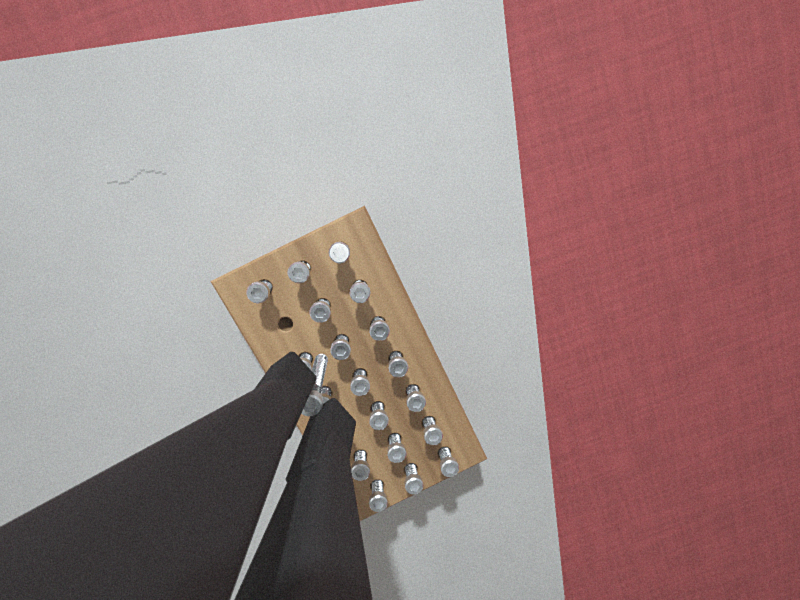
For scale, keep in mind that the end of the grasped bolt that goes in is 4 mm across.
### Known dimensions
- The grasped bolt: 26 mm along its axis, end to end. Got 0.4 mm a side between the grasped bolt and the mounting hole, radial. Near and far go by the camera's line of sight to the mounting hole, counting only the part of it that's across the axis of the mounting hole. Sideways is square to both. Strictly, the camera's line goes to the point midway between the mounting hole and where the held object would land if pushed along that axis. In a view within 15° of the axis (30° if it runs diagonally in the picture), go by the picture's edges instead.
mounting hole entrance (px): (285, 324)
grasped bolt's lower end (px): (321, 359)
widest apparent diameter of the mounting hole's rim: 15 px
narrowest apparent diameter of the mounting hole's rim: 14 px
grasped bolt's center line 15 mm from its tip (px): (315, 384)
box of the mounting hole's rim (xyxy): [278, 317, 292, 331]
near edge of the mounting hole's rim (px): (288, 318)
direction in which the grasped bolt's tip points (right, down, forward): [-0.07, -0.31, 0.95]
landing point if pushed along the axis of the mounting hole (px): (324, 348)
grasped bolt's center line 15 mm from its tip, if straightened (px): (316, 378)
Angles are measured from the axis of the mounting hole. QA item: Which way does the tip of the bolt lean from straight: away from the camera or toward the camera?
The tip leans 7° toward the camera.
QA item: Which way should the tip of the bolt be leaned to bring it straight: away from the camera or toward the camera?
The tip should be leaned 7° away from the camera.
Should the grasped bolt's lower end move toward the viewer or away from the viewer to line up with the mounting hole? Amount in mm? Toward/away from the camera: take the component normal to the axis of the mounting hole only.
2.2 mm toward
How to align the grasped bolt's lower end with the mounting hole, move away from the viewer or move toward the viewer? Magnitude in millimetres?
2.2 mm toward
